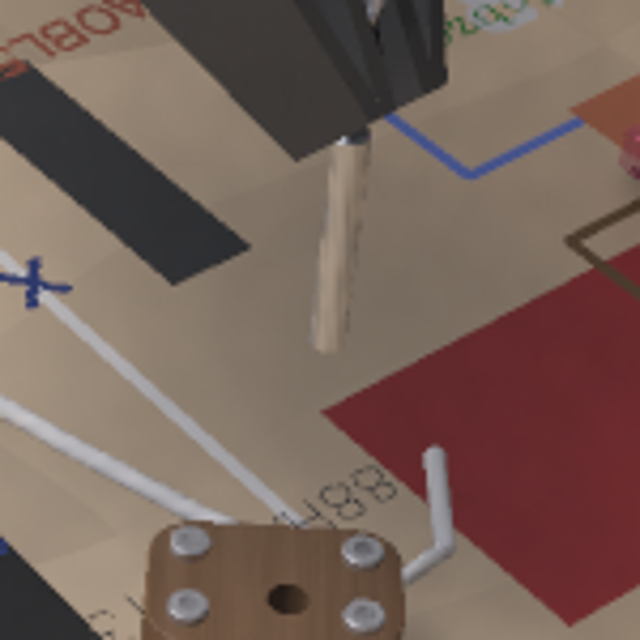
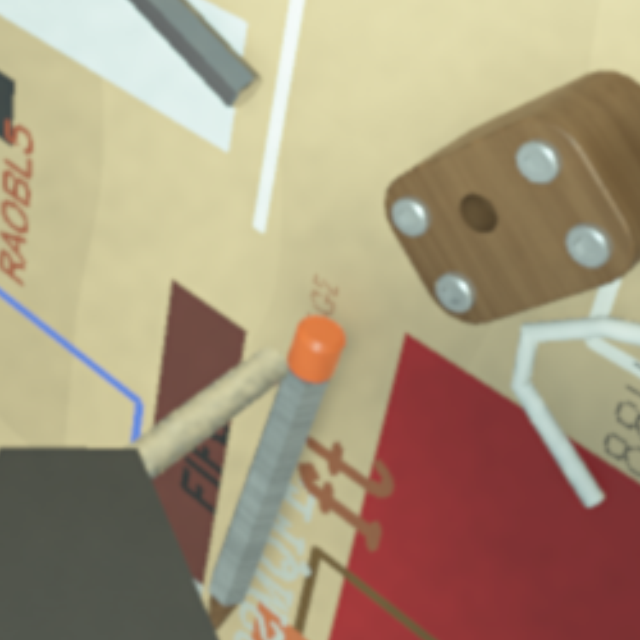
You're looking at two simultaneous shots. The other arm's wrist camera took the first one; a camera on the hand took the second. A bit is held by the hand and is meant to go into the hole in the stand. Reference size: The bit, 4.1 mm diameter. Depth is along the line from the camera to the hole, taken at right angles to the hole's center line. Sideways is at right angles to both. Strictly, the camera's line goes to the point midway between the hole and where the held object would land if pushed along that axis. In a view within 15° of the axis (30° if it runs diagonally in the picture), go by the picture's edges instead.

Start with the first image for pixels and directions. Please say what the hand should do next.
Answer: It's lined up and straight, so guide it straight in.
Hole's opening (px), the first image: (288, 599)
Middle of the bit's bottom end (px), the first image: (327, 343)
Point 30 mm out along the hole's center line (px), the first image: (317, 423)
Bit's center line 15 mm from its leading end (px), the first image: (340, 233)
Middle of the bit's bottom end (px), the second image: (275, 362)
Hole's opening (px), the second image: (478, 213)
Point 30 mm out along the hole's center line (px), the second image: (337, 314)
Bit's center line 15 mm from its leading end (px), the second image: (186, 427)
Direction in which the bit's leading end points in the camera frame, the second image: [0.70, -0.31, 0.64]
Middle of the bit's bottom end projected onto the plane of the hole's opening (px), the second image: (481, 214)
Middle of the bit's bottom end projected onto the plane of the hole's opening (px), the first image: (285, 598)
